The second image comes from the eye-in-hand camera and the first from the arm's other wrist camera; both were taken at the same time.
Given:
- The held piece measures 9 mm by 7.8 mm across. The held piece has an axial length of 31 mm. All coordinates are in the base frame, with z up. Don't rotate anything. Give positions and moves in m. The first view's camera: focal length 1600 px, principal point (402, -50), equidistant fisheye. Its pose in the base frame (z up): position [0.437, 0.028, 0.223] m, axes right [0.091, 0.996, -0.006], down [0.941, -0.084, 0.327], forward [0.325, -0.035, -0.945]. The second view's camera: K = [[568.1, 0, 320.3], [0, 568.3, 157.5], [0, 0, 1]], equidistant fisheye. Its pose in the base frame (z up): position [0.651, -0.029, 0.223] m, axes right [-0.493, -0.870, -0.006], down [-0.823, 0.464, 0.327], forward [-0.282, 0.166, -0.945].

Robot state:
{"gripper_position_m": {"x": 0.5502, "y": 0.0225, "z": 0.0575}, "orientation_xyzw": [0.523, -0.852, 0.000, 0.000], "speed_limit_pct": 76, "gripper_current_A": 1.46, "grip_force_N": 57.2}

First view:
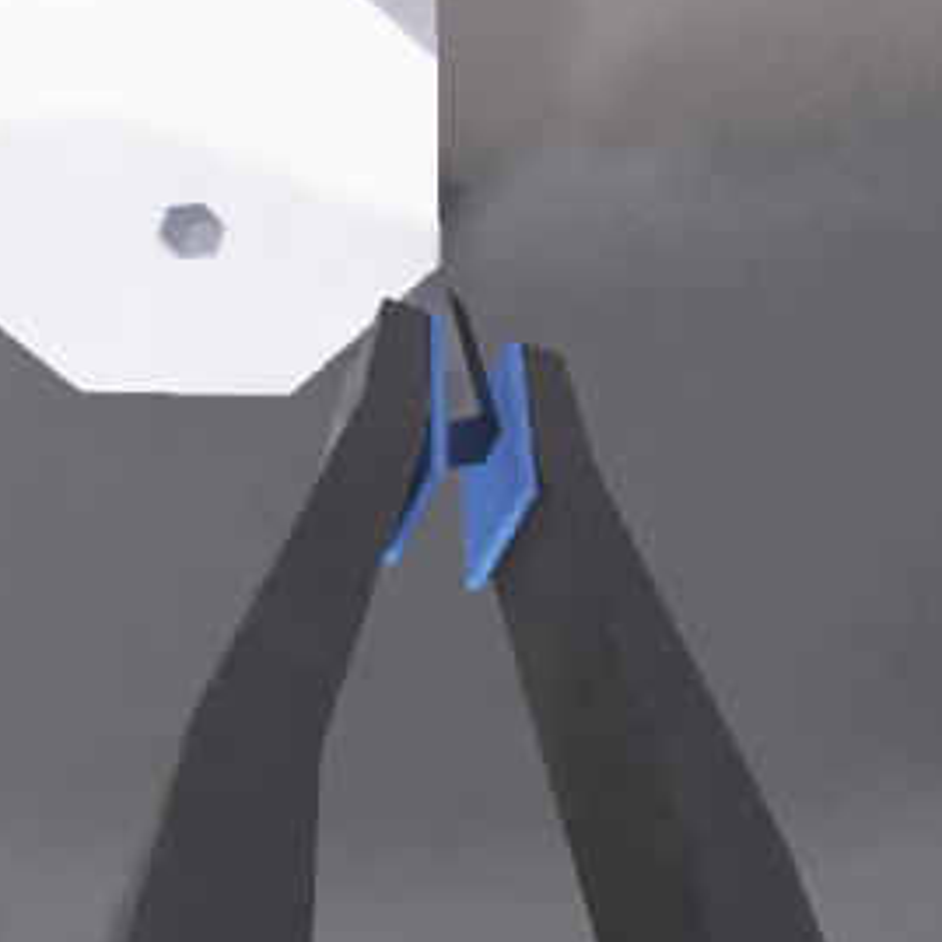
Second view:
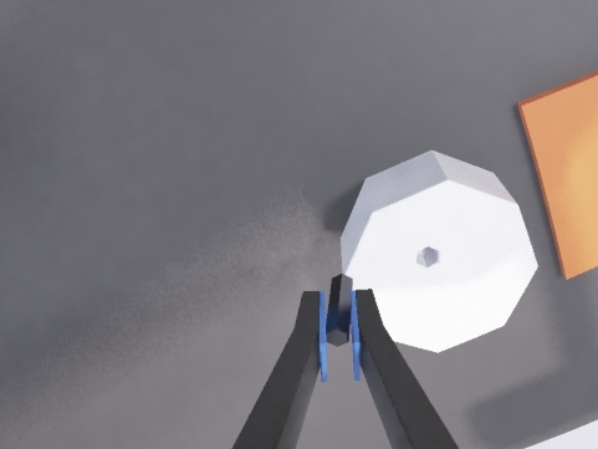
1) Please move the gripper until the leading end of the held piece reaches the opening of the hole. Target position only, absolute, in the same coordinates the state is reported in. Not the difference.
{"x": 0.5395, "y": -0.0090, "z": 0.0509}
